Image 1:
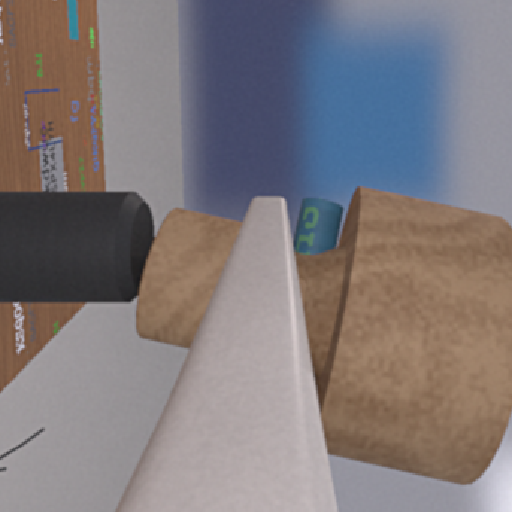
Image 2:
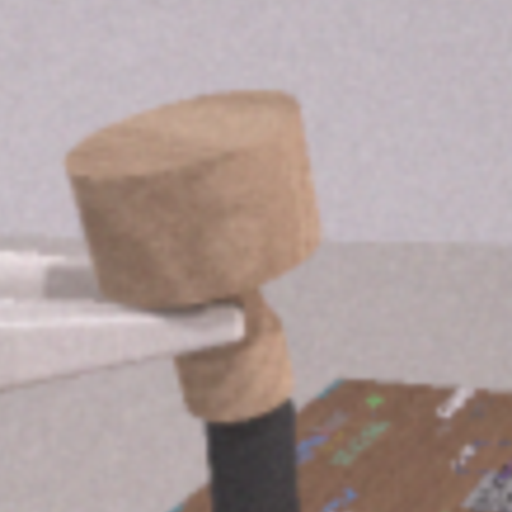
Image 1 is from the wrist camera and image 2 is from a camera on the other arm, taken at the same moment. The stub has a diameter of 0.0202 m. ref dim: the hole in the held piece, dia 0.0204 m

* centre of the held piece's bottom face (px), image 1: (159, 271)
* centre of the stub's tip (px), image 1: (143, 246)
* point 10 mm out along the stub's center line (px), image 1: (198, 246)
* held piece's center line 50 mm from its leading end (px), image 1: (424, 330)
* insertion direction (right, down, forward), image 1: [-1.00, 0.00, 0.00]
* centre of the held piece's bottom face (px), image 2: (239, 393)
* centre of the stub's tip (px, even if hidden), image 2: (248, 398)
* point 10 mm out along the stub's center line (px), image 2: (245, 354)
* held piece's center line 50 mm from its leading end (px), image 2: (189, 174)
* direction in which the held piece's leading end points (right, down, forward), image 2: [0.26, 0.86, 0.45]
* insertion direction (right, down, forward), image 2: [0.11, 0.94, 0.32]
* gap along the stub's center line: 2.7 mm
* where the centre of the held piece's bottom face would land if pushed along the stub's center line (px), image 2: (240, 405)
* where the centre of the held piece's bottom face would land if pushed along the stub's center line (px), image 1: (145, 271)

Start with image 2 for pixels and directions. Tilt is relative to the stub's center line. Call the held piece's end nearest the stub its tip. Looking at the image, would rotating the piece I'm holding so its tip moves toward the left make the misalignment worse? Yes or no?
No

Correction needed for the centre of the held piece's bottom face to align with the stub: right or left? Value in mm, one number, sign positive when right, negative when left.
+1.9

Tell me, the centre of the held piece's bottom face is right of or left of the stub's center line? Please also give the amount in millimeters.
left, 1.9 mm

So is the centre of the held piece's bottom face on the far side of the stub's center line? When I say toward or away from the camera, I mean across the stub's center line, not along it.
no

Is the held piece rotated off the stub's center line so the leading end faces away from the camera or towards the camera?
away
